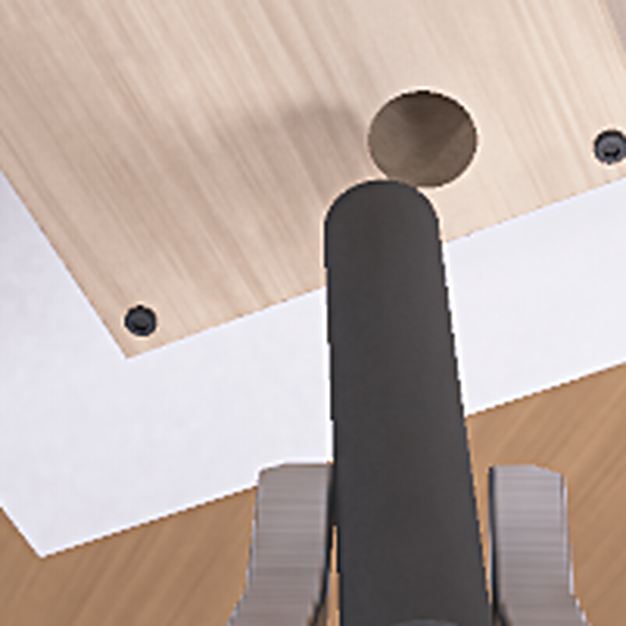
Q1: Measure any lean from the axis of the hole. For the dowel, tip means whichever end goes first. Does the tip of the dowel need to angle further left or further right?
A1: Further right
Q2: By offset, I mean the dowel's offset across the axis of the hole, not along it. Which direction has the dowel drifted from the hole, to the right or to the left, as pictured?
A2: It has drifted to the left.
